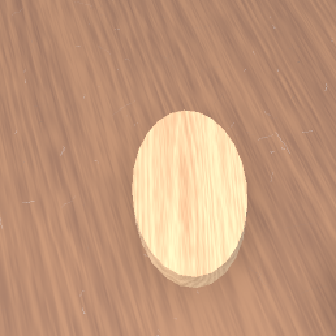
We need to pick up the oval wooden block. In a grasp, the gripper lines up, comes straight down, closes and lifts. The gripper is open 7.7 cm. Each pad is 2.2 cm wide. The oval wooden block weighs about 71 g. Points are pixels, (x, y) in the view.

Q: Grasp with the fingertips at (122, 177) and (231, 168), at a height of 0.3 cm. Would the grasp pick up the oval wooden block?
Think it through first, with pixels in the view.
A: Way in: a finger hits the oval wooden block at (234, 171).
Answer: No.
